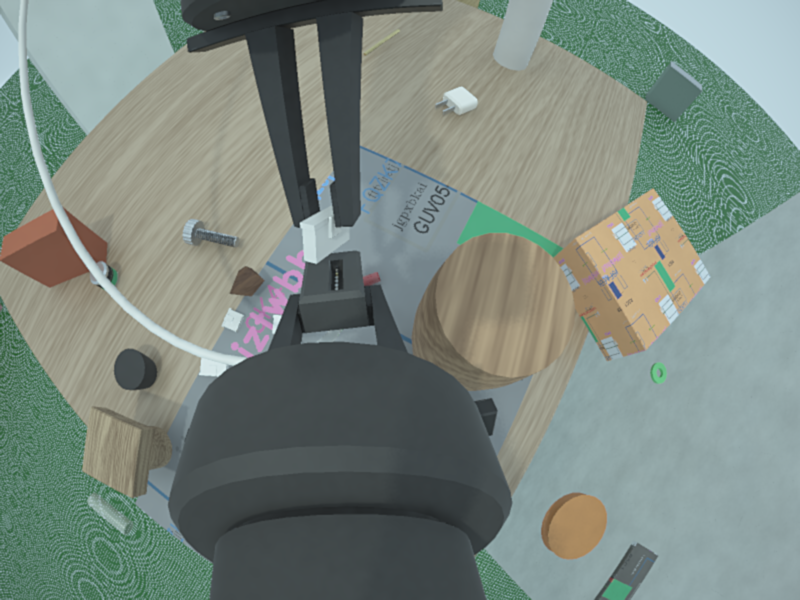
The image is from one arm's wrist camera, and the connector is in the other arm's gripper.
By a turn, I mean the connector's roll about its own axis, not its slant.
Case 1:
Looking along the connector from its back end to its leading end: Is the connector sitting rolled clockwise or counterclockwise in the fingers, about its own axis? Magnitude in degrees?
clockwise, 14.6°
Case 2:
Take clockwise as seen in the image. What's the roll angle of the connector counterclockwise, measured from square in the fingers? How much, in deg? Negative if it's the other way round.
-14.6
